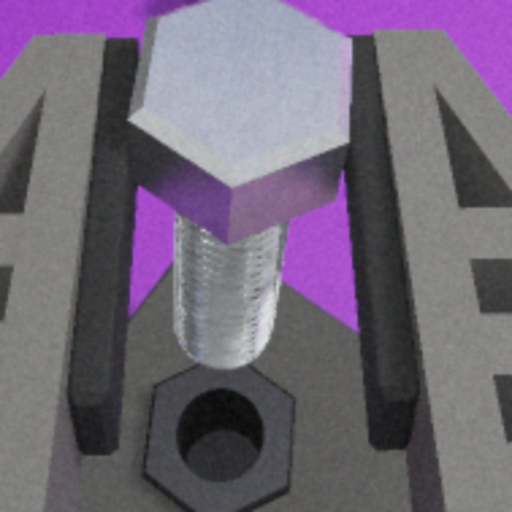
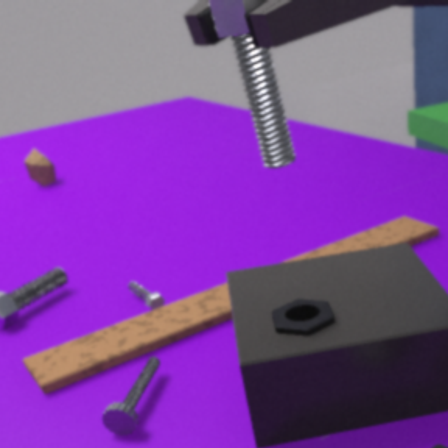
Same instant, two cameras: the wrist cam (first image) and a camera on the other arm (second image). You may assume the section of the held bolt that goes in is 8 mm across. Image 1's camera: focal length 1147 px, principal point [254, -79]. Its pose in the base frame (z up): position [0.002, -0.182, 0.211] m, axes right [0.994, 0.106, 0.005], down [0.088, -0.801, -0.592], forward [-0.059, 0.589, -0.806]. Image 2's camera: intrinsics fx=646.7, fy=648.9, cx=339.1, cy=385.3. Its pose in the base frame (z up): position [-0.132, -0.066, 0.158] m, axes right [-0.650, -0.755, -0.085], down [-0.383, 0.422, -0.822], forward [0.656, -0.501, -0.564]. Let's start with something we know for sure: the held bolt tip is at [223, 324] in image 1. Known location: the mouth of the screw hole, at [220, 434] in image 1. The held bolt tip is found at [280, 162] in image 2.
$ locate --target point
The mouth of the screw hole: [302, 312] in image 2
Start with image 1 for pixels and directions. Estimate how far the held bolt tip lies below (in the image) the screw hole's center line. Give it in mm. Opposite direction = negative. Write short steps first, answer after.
Tip at [223, 324], screw hole at [220, 434]
Gap along the axis ≈ 39.4 mm
Pushed straight in, it lands at [229, 435]
Its miss has a component of 1.0 px toward the bottom of the picture
Scale that way ≈ 9.82 px/mm
Offset = 1.0 / 9.82 = 0.1 mm
=> 0.1
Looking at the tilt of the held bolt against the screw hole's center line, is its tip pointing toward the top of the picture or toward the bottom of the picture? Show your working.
Tip at [223, 324]
30 mm back along its center line: [240, 125]
If it were straight, that would be at [214, 170]
The difference has a component of 46.9 px toward the top of the picture
At about 15.13 px/mm, that's 46.9 / 15.13 = 3.1 mm
Its upper end leans asin(3.1 / 30) = 6° that way, so its tip points toward the bottom of the picture
=> Down
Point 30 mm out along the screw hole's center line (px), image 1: [213, 355]
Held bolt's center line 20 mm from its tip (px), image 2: [257, 71]
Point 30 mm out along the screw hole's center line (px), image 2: [287, 202]
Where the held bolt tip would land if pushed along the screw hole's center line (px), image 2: [300, 311]
